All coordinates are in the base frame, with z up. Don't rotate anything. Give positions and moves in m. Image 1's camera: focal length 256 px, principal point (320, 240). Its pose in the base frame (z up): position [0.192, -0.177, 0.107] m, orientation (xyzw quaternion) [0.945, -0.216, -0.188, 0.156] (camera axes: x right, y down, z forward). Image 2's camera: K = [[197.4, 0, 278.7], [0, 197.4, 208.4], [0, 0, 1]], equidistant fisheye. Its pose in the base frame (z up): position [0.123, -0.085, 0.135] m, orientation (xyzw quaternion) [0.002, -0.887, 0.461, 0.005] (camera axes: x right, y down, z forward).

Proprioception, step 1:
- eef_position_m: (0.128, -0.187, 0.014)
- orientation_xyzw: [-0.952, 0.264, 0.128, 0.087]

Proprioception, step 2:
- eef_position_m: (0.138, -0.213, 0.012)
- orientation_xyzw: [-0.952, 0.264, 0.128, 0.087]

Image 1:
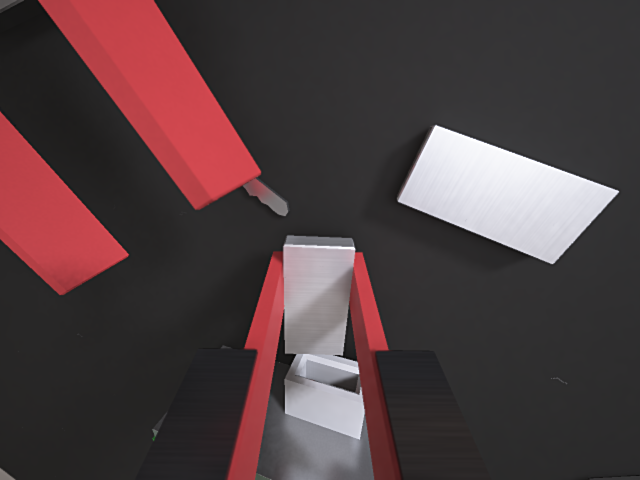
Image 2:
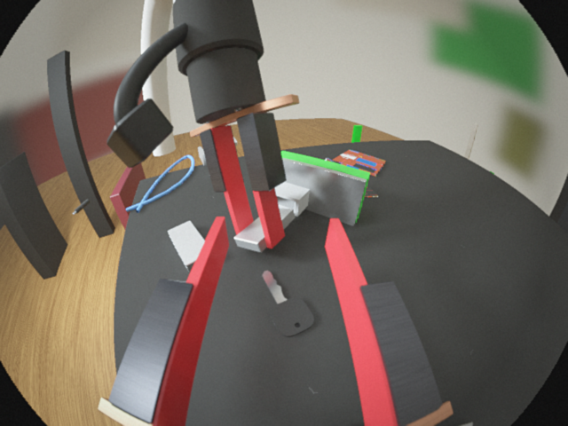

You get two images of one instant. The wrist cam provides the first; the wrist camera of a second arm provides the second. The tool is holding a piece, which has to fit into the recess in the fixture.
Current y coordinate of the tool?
-0.213

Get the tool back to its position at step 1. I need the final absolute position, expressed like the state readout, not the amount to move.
(0.128, -0.187, 0.014)
